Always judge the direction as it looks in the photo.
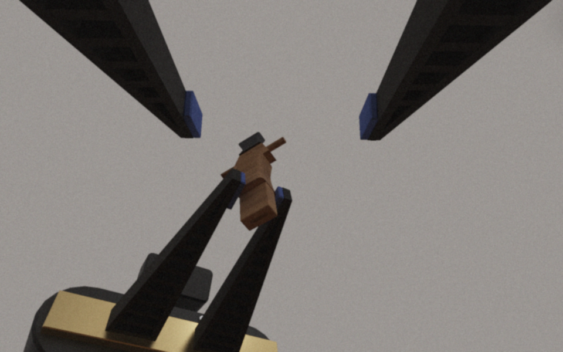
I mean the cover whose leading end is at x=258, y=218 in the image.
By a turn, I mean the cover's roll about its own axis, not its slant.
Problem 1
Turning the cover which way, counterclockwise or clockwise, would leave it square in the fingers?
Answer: counterclockwise
